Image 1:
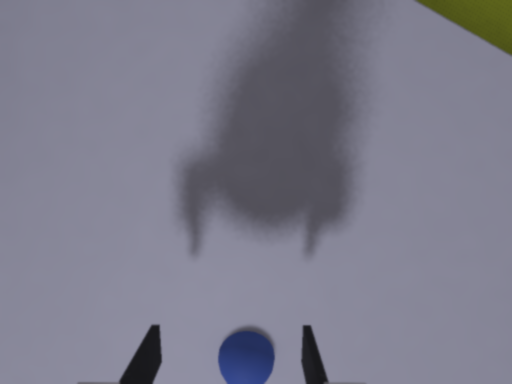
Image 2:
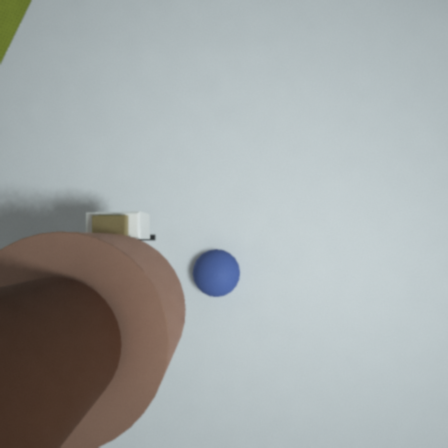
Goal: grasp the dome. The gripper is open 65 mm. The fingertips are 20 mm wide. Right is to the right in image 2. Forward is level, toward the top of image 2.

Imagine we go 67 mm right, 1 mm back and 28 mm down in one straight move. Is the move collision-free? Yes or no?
Yes
